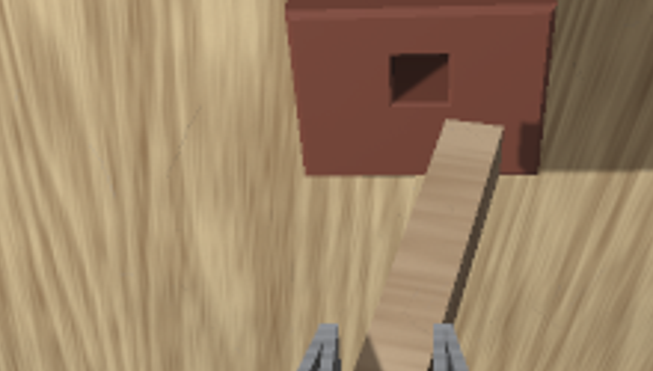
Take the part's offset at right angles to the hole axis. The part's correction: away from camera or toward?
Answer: Toward the camera.

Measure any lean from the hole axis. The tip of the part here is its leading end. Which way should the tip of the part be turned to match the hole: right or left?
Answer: Left

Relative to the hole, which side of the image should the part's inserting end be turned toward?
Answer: Left

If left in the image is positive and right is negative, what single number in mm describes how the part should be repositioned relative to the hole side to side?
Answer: +12.1 mm

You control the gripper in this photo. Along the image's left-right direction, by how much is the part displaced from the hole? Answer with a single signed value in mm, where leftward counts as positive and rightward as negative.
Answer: -12.1 mm
